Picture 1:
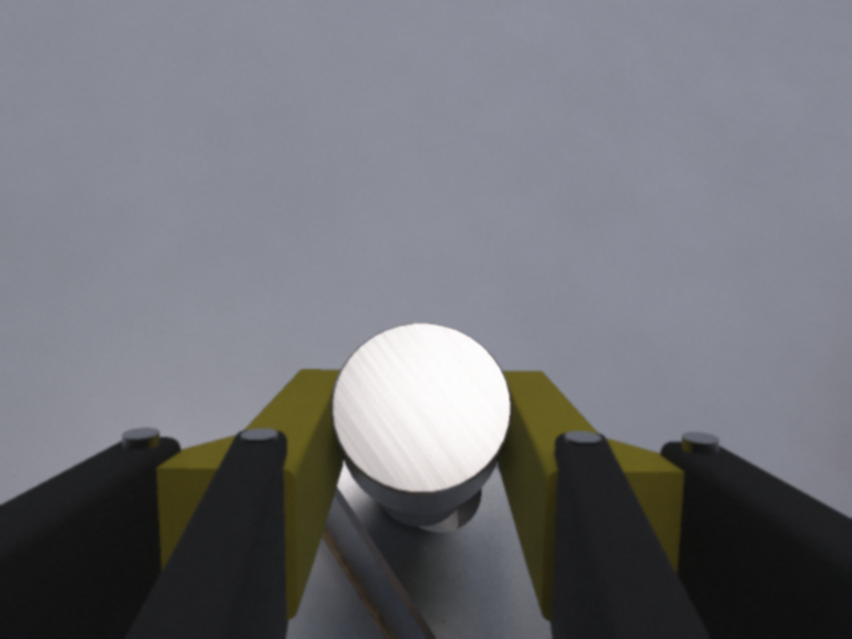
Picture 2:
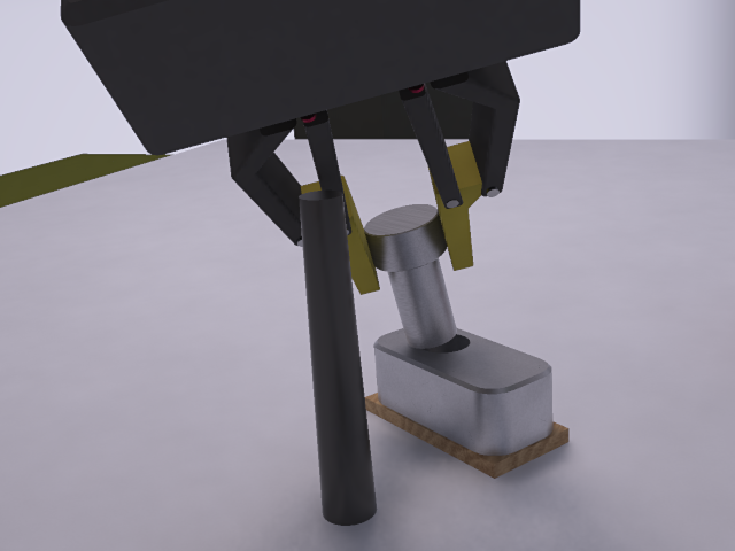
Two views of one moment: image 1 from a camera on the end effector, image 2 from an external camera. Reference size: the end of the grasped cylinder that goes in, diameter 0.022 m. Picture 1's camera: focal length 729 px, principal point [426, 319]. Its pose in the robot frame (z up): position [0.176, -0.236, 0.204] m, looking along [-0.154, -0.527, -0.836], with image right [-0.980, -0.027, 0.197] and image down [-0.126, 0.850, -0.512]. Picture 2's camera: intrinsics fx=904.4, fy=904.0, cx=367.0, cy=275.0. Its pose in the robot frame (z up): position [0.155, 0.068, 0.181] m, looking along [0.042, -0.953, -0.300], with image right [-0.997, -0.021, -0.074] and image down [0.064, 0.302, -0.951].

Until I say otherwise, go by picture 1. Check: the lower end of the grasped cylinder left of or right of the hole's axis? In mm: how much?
left, 5.1 mm
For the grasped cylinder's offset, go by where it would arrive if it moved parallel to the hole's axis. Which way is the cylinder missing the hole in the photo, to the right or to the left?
It's missing it to the left.
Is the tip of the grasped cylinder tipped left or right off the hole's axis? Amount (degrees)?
right, 11°
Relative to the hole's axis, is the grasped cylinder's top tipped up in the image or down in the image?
down
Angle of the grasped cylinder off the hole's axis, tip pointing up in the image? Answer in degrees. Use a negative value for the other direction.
+6
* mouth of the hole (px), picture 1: [438, 486]
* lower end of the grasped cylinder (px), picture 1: [420, 479]
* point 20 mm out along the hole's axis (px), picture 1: [457, 457]
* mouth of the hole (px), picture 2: [444, 343]
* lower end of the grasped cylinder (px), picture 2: [431, 335]
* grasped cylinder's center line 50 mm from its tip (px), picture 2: [403, 229]
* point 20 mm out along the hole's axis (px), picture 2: [441, 299]
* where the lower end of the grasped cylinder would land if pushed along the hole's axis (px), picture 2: [432, 343]
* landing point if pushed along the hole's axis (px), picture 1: [417, 485]
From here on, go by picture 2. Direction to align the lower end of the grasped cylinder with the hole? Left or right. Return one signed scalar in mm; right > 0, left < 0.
+5.1
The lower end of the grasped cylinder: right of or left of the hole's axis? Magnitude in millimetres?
left, 5.1 mm
